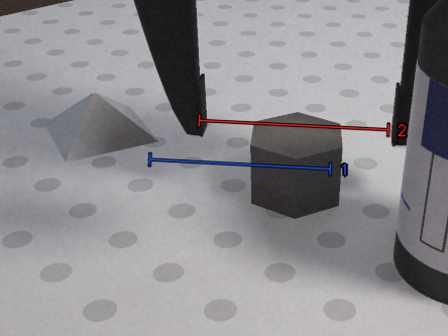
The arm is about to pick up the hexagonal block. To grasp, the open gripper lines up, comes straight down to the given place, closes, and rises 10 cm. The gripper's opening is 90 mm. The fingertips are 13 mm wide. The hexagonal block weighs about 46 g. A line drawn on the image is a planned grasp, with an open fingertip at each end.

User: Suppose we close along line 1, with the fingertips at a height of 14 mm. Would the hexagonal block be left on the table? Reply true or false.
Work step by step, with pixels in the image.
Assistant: Open fingertips: [149, 159] and [330, 169]
Way in: a finger hits the hexagonal block at [332, 130].
Answer: true
